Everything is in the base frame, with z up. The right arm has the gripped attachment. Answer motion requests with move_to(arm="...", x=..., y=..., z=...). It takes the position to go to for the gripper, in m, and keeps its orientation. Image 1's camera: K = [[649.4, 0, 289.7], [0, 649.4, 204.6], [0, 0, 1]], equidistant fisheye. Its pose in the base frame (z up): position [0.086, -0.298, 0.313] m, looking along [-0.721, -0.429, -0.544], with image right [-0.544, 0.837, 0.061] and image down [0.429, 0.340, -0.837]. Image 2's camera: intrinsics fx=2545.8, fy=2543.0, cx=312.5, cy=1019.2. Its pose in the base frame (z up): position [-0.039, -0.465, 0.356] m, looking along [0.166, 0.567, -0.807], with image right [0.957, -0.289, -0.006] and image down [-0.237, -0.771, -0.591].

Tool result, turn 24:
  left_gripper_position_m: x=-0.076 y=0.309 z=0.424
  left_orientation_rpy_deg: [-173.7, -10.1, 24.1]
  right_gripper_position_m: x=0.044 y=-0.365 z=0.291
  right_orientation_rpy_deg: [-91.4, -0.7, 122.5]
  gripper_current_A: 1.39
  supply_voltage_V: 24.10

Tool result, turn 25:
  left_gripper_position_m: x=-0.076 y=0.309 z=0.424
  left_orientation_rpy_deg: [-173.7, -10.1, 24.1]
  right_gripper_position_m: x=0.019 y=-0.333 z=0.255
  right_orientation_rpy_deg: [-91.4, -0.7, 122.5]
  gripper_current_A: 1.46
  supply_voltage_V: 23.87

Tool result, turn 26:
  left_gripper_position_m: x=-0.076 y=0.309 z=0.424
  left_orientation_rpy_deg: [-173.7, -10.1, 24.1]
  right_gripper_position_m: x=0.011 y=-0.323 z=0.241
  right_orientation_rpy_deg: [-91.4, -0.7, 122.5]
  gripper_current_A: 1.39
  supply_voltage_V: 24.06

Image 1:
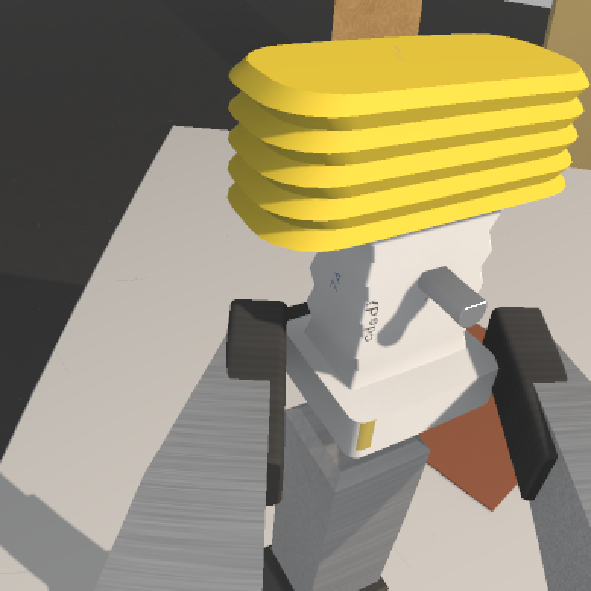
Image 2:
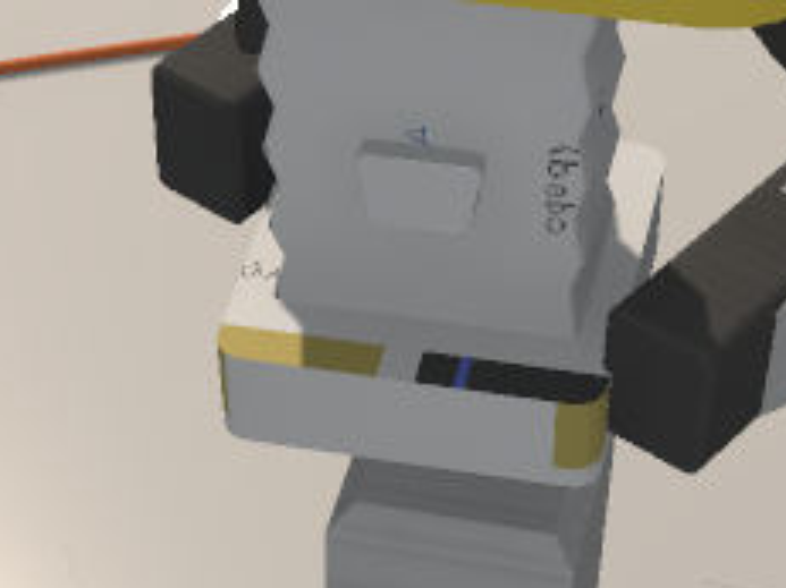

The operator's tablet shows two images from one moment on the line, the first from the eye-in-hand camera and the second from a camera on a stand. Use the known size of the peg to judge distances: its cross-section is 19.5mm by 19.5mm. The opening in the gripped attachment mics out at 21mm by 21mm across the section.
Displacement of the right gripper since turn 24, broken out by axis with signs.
x=-0.033 y=0.042 z=-0.050

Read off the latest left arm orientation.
[-173.7, -10.1, 24.1]

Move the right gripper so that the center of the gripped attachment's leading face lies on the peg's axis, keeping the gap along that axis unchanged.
move_to(arm="right", x=0.014, y=-0.324, z=0.241)

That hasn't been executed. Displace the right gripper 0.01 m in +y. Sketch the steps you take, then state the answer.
Now at x=0.011 y=-0.323 z=0.241
Move by x=0.000 y=0.010 z=0.000
x: 0.011 + 0.000 = 0.011
y: -0.323 + 0.010 = -0.313
z: 0.241 + 0.000 = 0.241
=> move_to(arm="right", x=0.011, y=-0.313, z=0.241)
